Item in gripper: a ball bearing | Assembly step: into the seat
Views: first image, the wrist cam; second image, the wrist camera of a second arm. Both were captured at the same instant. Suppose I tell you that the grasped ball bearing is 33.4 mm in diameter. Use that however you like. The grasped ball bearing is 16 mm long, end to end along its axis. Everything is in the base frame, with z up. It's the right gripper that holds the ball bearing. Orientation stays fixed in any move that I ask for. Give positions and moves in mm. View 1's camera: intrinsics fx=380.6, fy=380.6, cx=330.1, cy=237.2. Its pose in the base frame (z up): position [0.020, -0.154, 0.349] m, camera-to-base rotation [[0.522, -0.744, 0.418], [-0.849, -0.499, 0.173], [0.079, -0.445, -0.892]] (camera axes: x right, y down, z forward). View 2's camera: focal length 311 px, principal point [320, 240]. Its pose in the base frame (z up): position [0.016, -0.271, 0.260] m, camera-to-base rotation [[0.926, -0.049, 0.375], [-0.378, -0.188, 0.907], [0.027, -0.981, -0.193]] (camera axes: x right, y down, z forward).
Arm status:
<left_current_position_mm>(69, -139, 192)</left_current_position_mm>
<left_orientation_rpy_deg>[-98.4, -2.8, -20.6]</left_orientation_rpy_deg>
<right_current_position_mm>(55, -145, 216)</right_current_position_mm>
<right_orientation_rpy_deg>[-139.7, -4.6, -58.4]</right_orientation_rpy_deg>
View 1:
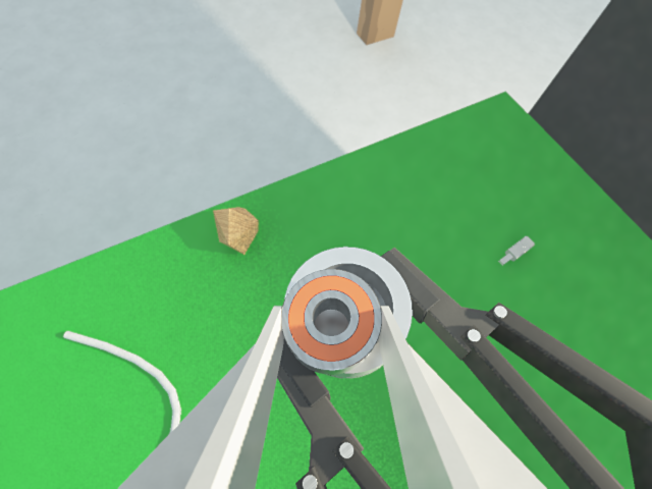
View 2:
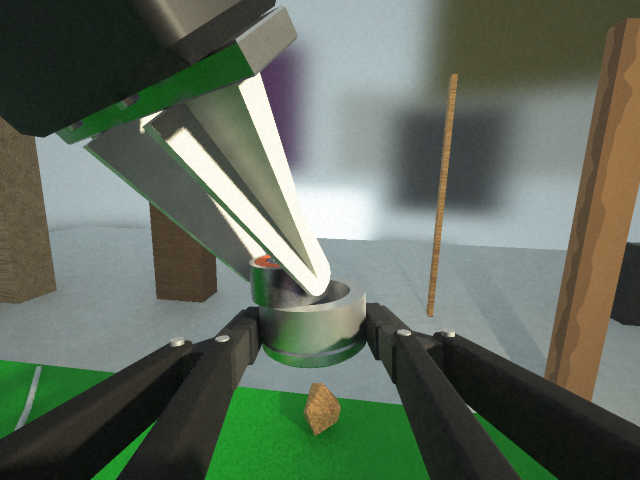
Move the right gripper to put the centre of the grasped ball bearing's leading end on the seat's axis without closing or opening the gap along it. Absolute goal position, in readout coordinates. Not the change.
(65, -146, 217)
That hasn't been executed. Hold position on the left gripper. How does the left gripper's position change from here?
(0, 0, 0)
